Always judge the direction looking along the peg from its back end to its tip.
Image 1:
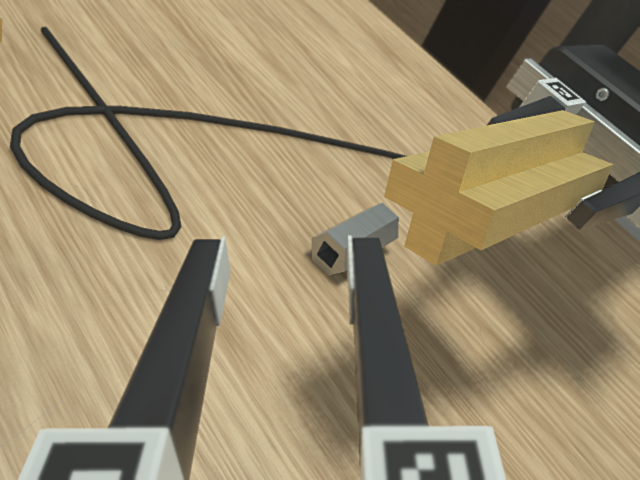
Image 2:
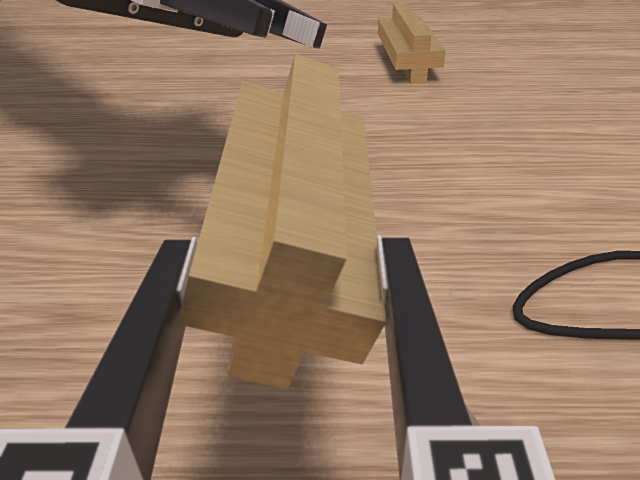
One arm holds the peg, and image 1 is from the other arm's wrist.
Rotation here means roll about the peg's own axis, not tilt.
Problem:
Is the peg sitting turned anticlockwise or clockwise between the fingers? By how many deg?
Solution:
clockwise, 19°

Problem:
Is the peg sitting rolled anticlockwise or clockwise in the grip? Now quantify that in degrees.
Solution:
clockwise, 19°
